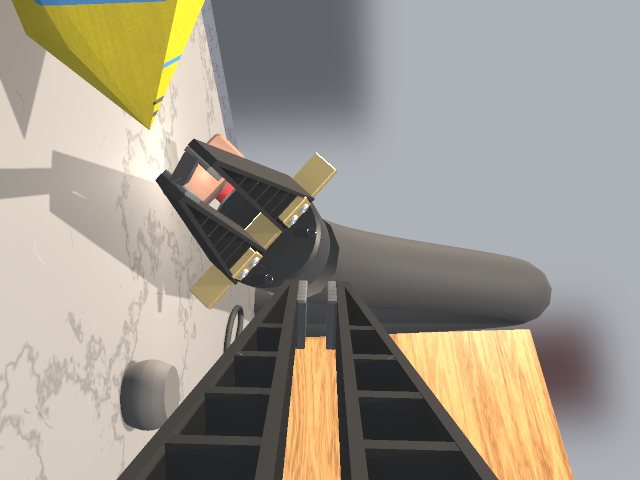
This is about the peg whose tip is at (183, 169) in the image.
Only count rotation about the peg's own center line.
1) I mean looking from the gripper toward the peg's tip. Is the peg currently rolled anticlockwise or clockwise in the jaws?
Clockwise

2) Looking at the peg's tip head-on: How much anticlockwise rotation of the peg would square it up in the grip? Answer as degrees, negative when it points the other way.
-14

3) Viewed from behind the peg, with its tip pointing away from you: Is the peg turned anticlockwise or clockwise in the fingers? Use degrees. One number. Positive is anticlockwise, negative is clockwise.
-14

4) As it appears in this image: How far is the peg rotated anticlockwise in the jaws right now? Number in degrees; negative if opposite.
14
